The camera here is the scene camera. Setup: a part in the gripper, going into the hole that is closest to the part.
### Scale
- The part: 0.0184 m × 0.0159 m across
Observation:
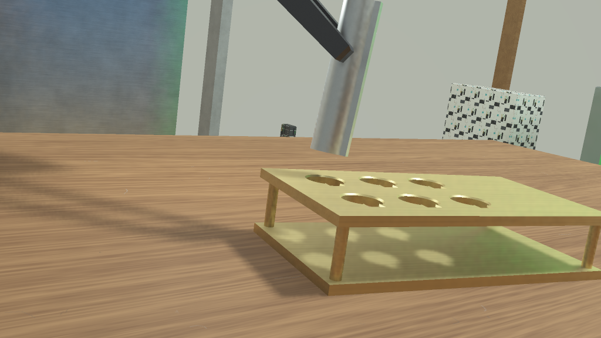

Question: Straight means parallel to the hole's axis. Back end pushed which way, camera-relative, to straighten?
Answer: Toward the camera.

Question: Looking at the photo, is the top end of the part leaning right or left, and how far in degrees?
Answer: Right, 4.9°

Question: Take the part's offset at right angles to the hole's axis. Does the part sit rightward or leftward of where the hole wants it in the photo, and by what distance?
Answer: Leftward, 1.4 mm

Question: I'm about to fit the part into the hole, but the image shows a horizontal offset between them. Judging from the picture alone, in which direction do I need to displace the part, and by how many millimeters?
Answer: Right, 1.4 mm.

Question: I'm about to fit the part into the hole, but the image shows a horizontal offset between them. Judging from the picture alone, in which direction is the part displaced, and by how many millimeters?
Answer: Left, 1.4 mm.
